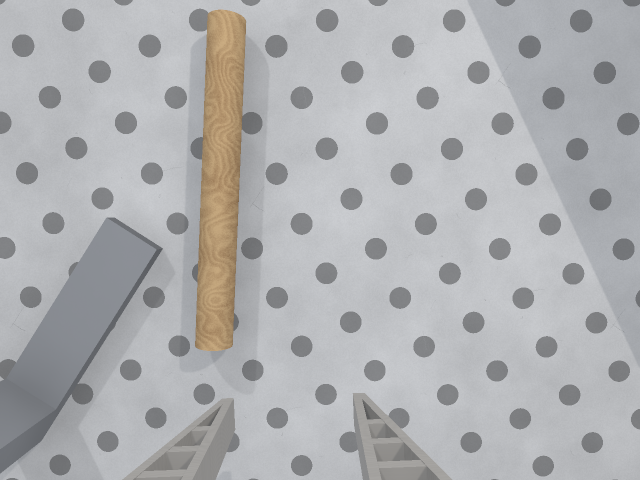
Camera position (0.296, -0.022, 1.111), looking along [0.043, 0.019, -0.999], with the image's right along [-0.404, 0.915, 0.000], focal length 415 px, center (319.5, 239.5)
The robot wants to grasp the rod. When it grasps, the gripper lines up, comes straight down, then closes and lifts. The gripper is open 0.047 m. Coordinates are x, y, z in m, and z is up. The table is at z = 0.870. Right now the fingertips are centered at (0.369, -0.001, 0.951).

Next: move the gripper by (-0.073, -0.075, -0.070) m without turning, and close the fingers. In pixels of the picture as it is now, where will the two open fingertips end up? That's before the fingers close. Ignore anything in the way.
(188, 183) and (273, 180)

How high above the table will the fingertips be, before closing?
0.010 m

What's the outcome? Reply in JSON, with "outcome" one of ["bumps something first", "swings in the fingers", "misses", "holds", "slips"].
{"outcome": "holds"}

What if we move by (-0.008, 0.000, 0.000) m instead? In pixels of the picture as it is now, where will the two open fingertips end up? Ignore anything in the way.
(242, 396) and (361, 391)

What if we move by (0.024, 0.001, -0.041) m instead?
(233, 420) and (328, 416)

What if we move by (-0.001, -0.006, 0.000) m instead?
(221, 406) and (340, 401)

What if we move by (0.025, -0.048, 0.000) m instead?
(98, 422) and (217, 417)

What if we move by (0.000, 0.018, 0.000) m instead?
(275, 431) and (394, 426)

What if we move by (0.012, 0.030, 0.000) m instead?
(292, 470) and (410, 465)
